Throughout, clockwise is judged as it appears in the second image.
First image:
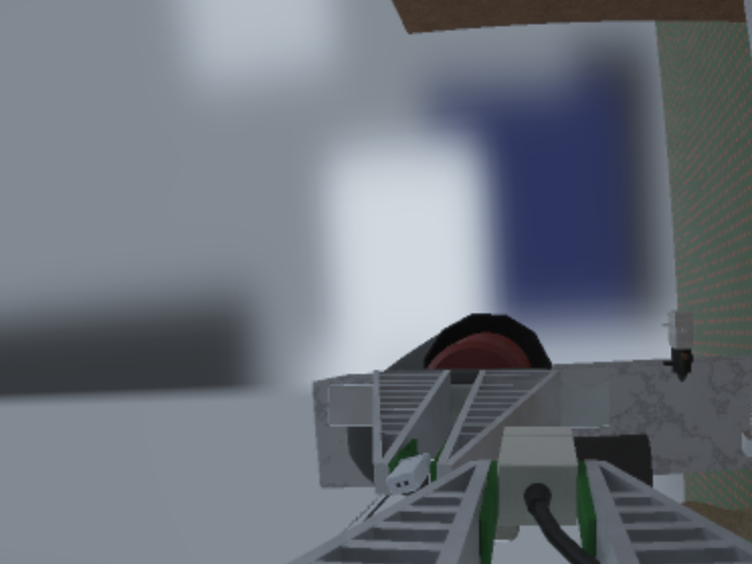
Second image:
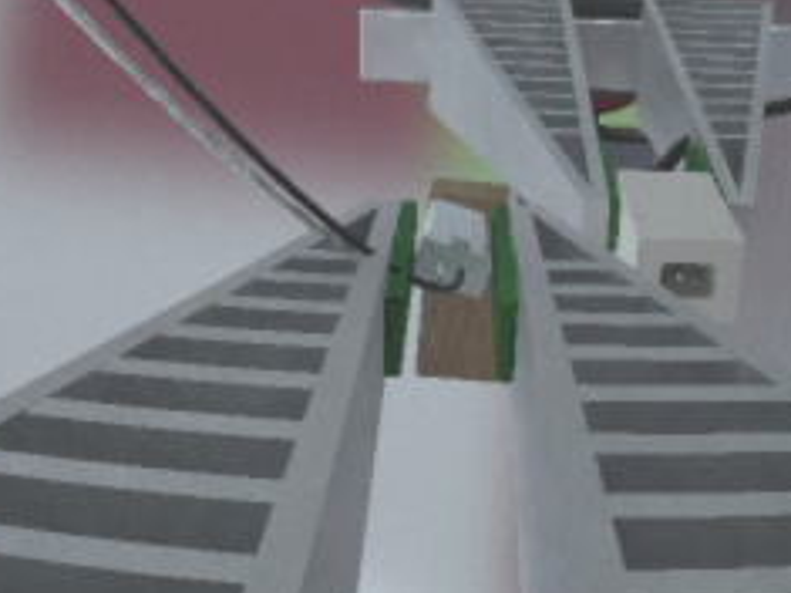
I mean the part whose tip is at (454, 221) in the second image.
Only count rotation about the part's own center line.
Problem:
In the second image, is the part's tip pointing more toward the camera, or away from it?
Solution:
away

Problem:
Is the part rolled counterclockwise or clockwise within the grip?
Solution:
clockwise

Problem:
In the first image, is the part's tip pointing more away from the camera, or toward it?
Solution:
toward

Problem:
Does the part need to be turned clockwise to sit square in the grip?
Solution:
no
